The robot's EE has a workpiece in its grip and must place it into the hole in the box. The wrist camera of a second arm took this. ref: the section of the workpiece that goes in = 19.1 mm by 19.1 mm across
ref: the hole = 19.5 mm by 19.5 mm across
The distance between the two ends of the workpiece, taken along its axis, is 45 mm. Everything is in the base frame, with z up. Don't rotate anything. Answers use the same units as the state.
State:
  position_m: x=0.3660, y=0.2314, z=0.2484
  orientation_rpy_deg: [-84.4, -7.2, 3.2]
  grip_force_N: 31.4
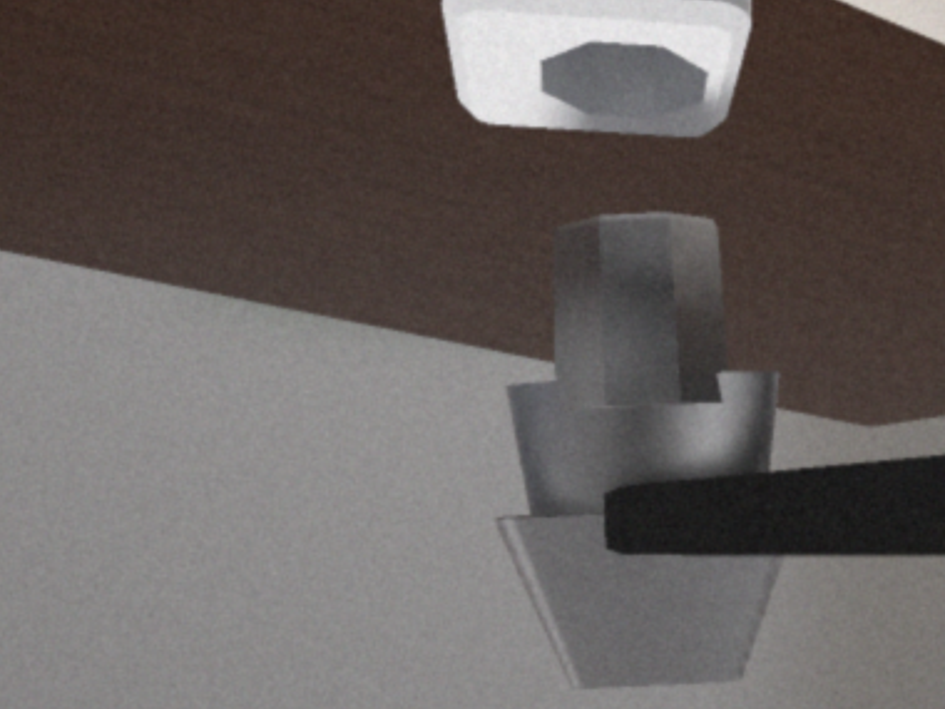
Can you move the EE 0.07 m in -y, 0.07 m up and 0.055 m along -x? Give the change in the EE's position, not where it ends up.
x=-0.0550, y=-0.0700, z=0.0700
